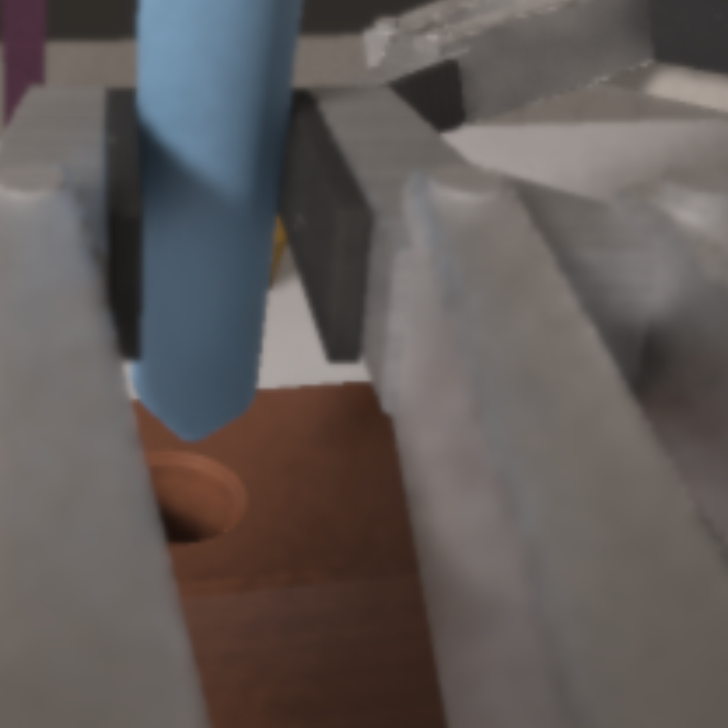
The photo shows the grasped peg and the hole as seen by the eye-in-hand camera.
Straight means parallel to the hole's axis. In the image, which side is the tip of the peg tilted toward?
Left
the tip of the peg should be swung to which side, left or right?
right
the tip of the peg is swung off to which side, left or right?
left
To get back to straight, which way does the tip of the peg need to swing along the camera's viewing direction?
Toward the camera
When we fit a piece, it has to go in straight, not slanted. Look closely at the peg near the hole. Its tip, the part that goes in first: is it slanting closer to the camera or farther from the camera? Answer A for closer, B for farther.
B
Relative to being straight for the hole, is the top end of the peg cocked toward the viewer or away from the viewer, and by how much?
Toward the viewer, 18°
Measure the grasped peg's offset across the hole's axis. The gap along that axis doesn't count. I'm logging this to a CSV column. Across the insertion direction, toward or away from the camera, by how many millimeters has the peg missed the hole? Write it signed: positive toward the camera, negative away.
9.9
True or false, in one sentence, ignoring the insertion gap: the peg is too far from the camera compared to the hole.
False, it is not too far from the camera.
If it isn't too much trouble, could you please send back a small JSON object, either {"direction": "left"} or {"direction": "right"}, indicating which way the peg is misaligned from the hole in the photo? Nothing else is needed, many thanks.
{"direction": "right"}
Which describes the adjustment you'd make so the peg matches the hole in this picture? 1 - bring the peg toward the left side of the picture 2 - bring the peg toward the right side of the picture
1
